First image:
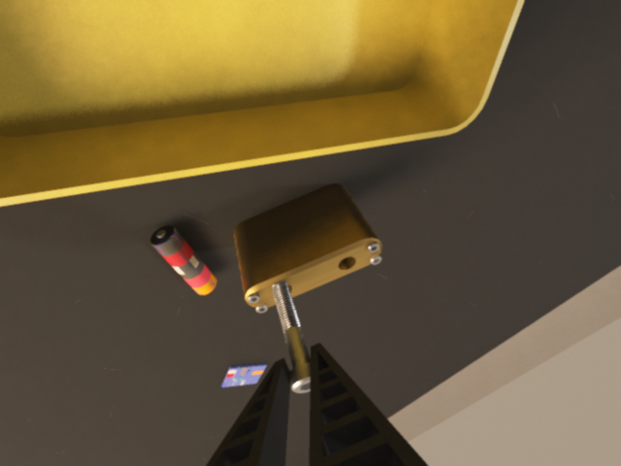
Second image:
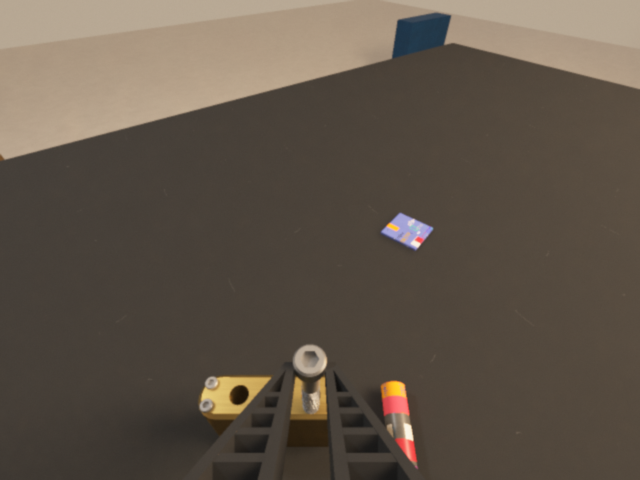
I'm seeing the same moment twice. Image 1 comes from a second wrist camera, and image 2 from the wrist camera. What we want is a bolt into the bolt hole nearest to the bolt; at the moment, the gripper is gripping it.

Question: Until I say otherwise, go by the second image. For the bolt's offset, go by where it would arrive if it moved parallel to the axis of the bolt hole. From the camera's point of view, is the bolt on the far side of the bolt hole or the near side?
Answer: The near side
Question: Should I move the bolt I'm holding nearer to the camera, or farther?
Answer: I should move it farther.
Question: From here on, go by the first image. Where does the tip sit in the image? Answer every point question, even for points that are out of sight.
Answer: (279,286)
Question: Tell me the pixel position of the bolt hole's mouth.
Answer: (283,290)
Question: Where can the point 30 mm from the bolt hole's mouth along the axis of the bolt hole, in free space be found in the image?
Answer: (299,345)
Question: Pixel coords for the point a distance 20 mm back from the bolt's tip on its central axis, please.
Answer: (289,321)
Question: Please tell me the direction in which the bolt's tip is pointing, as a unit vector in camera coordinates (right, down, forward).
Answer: [-0.28, -0.66, 0.70]
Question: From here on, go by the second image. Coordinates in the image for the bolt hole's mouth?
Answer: (310,394)
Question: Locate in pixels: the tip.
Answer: (311,405)
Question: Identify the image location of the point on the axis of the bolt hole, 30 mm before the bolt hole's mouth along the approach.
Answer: (310,368)
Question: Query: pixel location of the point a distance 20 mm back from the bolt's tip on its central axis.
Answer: (310,389)
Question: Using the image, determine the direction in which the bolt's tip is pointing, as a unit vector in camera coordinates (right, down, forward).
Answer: [0.00, 0.71, 0.70]
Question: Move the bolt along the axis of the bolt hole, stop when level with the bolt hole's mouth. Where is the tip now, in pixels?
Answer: (311,405)
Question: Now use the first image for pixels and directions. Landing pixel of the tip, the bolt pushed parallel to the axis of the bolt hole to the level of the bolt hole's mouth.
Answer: (279,285)
